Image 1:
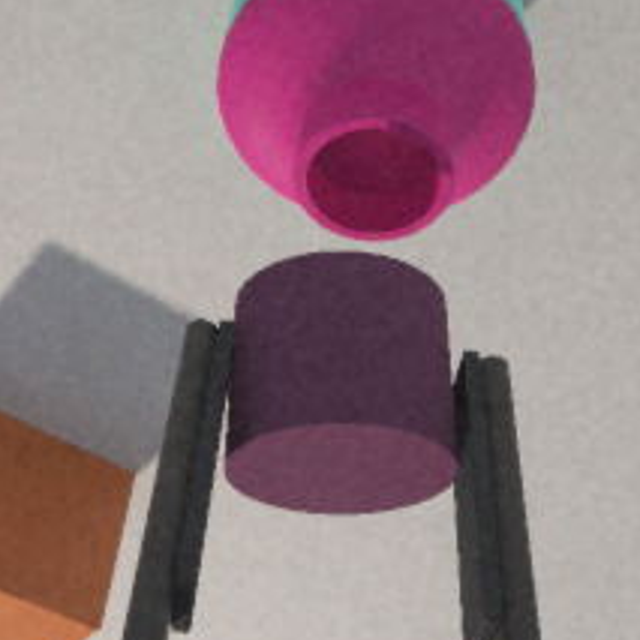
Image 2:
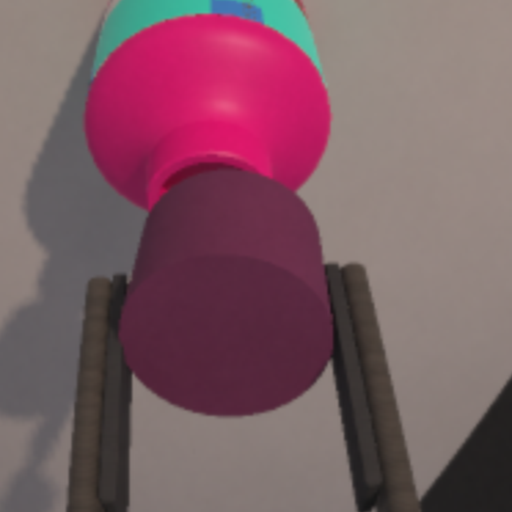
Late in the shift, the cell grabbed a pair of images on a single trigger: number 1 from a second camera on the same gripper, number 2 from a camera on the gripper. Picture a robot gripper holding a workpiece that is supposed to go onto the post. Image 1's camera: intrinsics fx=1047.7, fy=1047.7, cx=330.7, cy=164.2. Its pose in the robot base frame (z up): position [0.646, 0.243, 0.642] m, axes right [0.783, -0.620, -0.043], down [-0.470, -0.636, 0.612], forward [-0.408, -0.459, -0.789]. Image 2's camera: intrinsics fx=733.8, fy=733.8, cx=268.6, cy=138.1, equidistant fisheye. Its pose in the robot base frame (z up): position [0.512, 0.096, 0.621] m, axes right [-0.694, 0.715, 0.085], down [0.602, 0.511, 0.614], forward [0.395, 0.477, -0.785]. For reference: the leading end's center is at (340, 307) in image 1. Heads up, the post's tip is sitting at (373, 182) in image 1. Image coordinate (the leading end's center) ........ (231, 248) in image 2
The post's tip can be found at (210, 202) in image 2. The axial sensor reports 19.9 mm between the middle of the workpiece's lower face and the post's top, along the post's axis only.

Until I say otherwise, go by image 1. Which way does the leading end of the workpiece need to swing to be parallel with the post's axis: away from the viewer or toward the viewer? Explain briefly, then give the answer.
Leading end at (340, 307)
20 mm back along its center line: (340, 439)
If it were straight, that would be at (334, 419)
The difference has a component of 23.6 px away from the viewer
At about 4.87 px/mm, that's 23.6 / 4.87 = 4.8 mm
Its tail end leans asin(4.8 / 20) = 14° that way, so its leading end points toward the viewer
Answer: away
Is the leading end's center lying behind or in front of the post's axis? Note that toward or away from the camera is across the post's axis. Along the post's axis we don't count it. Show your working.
Image 1: leading end at (340, 307), post at (373, 182)
Image 2: leading end at (231, 248), post at (210, 202)
Let g be the gap along the axis, d the offset away from image 1's camera, and s the offset to the right in image 1
s ≈ -4.3 mm
In image 1 it looks 18.0 mm out along the axis: 0.63 g + 0.78 d + 0.02 s = 18.0
In image 2 it looks 7.9 mm out along the axis: 0.68 g - 0.72 d + 0.11 s = 7.9
Solving: g = 19.9 mm, d = 7.1 mm
Answer: behind
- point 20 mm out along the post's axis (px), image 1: (371, 272)
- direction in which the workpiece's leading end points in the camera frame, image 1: [0.00, -0.79, 0.62]
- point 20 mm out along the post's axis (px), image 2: (213, 279)
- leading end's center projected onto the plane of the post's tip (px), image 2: (226, 172)
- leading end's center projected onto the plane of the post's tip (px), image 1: (345, 217)
